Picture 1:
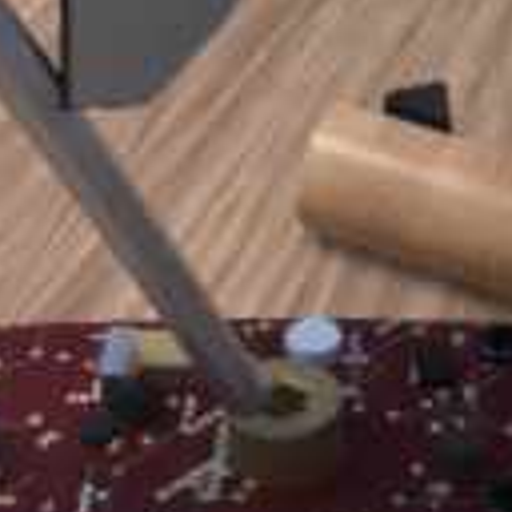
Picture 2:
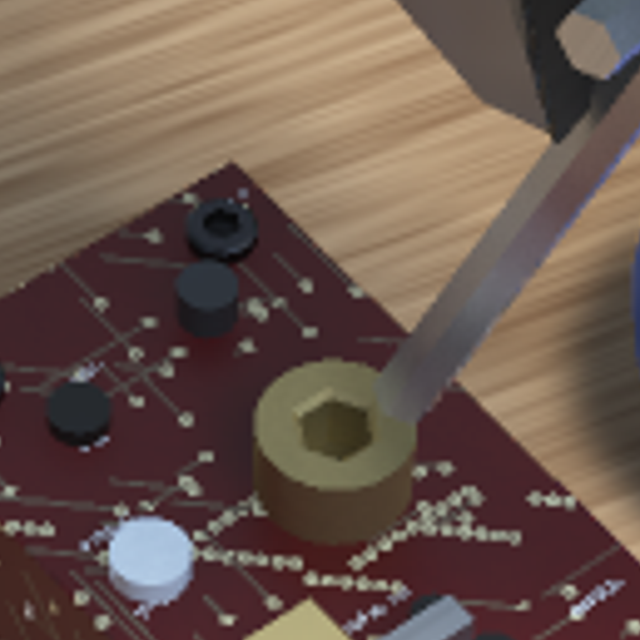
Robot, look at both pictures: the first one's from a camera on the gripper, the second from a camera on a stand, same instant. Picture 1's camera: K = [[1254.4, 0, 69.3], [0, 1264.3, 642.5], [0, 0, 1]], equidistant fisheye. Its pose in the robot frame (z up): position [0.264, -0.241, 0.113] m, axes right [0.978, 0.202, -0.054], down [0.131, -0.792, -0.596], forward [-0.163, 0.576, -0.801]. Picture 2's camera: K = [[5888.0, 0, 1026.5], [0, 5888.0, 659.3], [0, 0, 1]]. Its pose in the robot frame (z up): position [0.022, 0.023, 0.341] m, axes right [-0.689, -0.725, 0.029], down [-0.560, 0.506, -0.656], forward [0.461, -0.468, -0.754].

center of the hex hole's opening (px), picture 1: [281, 396]
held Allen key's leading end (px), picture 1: [249, 402]
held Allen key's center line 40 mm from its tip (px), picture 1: [38, 99]
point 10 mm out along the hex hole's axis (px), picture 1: [272, 316]
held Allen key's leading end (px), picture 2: [401, 398]
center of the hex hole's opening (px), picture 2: [336, 424]
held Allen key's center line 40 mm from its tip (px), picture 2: [623, 100]
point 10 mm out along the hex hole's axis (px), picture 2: [341, 340]
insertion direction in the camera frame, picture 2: [-0.13, 0.57, 0.81]
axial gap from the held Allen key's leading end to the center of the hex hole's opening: 0.27 cm
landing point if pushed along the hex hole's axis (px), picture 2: [399, 421]
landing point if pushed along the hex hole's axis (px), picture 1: [252, 423]
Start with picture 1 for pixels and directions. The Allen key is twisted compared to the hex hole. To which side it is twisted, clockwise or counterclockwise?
Counterclockwise
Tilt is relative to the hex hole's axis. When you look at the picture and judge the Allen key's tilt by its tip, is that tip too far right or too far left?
The tip is too far right.
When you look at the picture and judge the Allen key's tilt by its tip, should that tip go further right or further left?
The tip should go further left.
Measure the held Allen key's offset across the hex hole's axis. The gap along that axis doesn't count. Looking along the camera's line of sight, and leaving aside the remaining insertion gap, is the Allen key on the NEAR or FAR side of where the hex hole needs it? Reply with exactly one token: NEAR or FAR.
NEAR
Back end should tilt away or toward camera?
away
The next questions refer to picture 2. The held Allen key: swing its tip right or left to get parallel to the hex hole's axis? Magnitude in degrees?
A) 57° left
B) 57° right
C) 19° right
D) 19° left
C
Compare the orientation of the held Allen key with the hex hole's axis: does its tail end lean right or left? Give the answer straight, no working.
right
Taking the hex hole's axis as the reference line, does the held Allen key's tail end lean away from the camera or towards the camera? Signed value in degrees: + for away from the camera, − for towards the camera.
-4
